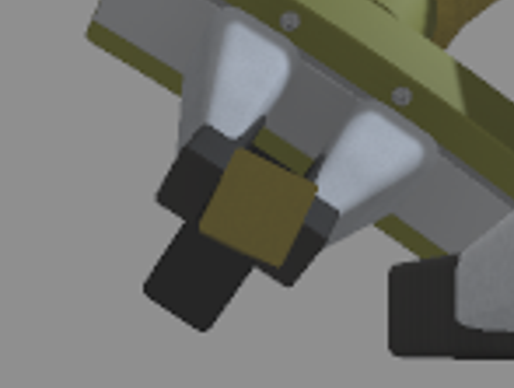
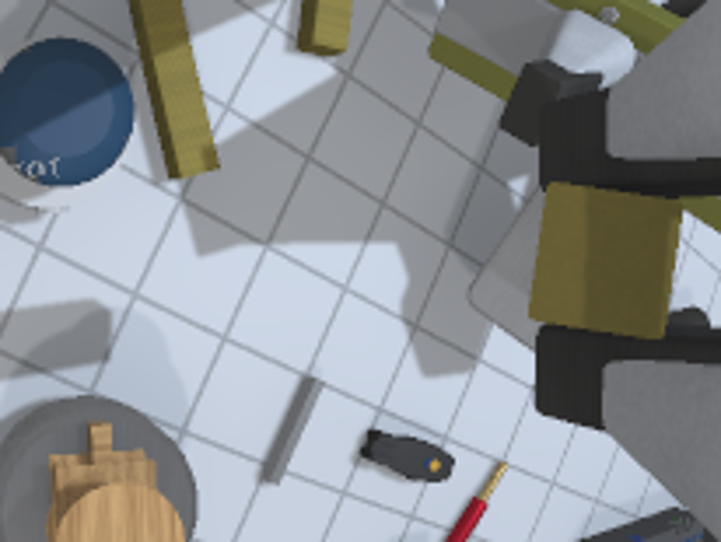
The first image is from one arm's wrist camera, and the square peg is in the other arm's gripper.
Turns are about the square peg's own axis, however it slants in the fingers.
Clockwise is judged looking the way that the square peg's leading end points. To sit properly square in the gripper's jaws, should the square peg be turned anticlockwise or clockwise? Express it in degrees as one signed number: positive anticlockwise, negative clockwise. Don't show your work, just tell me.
+8

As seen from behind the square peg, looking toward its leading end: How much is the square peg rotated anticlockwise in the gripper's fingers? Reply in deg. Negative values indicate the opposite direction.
-8

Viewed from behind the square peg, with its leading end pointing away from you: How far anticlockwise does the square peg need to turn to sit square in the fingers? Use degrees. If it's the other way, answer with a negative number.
+8

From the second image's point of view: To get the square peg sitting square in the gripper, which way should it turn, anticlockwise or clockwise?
Anticlockwise
